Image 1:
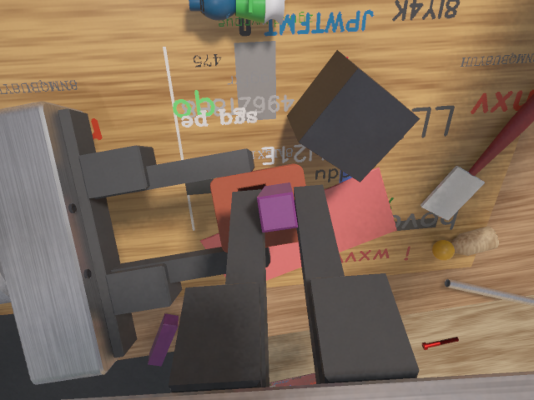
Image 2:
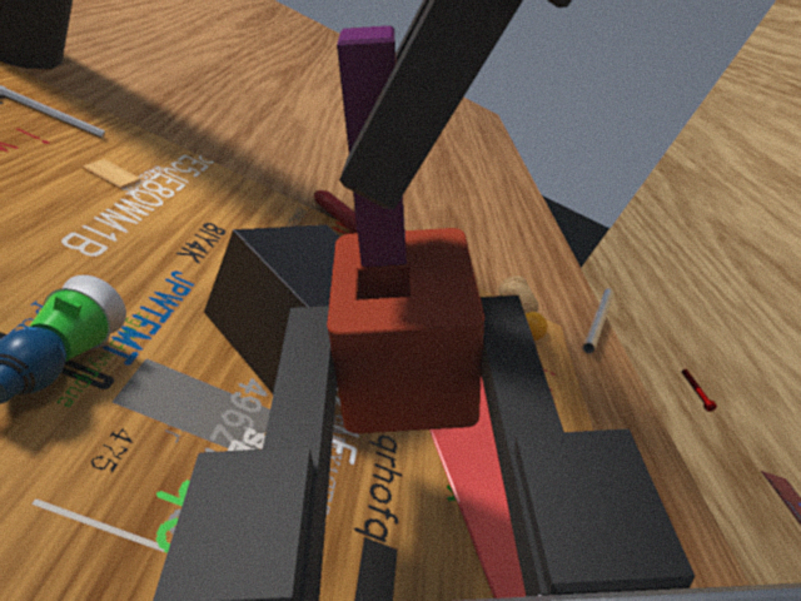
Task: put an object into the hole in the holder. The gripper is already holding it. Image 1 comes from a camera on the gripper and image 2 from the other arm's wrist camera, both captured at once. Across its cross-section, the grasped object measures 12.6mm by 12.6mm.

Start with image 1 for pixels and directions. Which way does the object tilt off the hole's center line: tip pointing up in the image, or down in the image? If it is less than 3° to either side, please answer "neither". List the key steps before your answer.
Tip at (279, 196)
50 mm back along its center line: (277, 209)
If it were straight, that would be at (277, 209)
The difference has a component of 0.0 px down in the image
At about 2.69 px/mm, that's 0.0 / 2.69 = 0.0 mm
Its back end leans asin(0.0 / 50) = 0° that way
So: neither
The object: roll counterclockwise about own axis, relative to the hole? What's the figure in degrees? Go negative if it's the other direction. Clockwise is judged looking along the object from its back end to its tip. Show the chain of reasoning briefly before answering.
Across its tip, its midline runs from (268, 198) to (290, 195)
Matched to the hole, that would run from (268, 198) to (290, 194)
So it's rolled about 1° clockwise
So: -1
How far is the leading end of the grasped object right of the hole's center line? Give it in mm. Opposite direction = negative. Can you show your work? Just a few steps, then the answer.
Tip at (279, 196), hole at (253, 200)
Gap along the axis ≈ 0.1 mm
Pushed straight in, it lands at (279, 196)
Its miss has a component of 25.7 px right
Scale that way ≈ 2.01 px/mm
Offset = 25.7 / 2.01 = 12.8 mm
So: 12.8
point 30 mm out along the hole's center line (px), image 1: (248, 207)
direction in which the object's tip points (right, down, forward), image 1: [0.05, -0.12, 0.99]
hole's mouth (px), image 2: (383, 281)
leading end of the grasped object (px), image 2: (384, 255)
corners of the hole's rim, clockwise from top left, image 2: (357, 268), (408, 265), (411, 295), (356, 299)
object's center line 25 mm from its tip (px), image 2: (377, 173)
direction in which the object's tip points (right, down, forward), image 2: [0.06, 0.79, 0.61]
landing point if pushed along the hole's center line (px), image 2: (384, 255)
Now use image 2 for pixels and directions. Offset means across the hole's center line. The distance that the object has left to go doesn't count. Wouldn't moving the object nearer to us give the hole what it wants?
Yes
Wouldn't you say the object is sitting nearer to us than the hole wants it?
No
